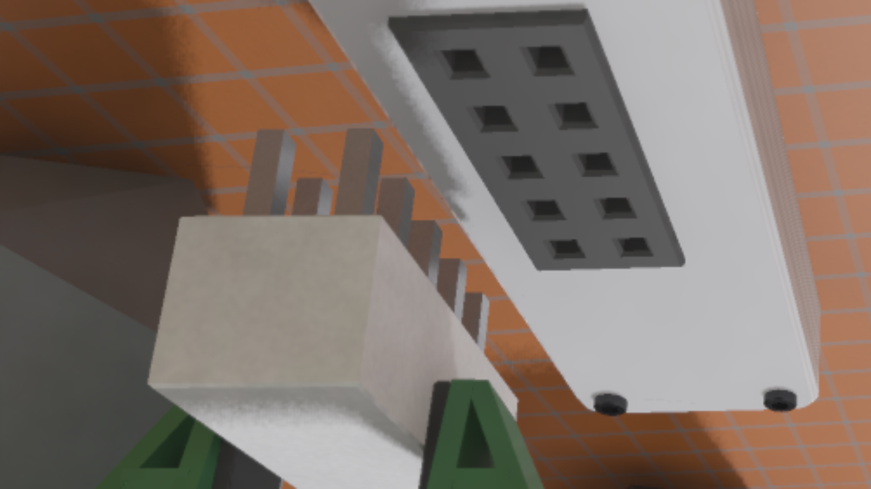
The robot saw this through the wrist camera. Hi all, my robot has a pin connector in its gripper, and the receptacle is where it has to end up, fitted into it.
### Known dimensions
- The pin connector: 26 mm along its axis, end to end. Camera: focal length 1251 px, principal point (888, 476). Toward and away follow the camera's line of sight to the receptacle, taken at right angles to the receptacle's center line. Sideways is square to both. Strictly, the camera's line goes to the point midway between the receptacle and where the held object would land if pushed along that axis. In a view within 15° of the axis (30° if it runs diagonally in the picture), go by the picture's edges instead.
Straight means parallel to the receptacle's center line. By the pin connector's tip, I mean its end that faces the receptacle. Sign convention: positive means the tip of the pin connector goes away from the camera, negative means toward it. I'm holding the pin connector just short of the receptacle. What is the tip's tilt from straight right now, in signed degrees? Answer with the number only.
-2
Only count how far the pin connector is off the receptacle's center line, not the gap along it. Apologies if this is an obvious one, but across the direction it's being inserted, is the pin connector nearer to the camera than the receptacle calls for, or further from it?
further
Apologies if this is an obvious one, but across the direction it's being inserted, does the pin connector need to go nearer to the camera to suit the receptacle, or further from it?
nearer
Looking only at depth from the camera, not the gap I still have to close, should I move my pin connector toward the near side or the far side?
Toward the near side.
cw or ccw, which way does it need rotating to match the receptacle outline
ccw
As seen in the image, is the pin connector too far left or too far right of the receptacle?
Too far left
